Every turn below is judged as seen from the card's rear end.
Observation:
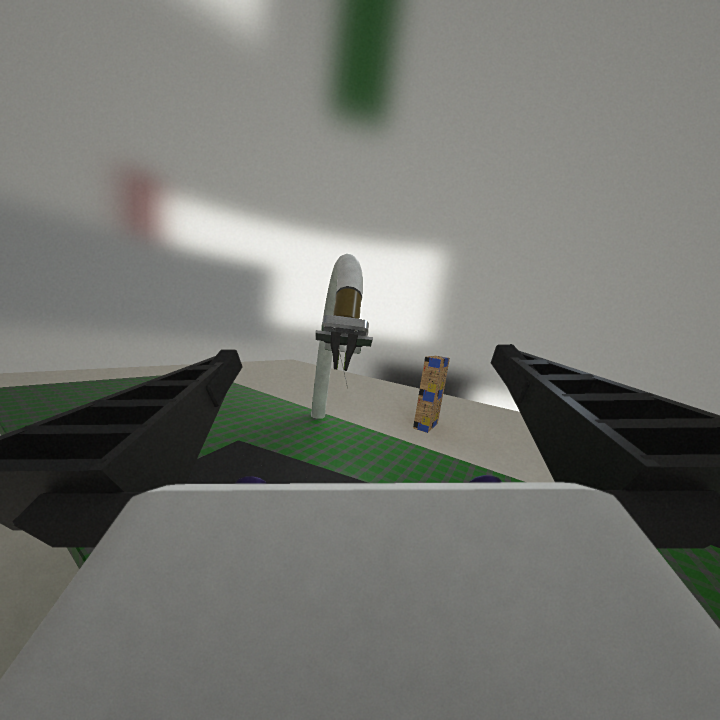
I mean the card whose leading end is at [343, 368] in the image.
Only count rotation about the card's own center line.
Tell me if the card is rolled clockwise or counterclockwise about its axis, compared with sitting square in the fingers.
Clockwise
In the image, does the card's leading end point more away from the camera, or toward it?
Toward
